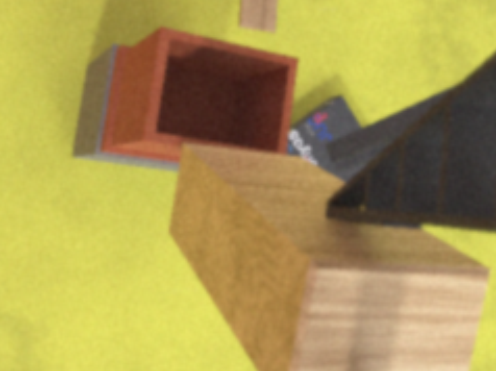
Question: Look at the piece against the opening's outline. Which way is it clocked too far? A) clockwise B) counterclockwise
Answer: B
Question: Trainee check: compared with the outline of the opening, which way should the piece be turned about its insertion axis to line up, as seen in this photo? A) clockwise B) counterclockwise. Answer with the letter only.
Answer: A
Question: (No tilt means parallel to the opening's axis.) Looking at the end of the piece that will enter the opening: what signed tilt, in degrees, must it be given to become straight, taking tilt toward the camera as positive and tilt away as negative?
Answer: 4°
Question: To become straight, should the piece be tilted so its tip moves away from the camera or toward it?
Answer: It should be tilted so its tip moves toward the camera.
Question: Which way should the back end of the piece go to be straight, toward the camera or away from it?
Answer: Away from the camera, by 4°.
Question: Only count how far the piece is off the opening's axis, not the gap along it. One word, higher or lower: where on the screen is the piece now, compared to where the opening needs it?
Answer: lower
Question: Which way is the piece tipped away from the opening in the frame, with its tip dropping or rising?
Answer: rising
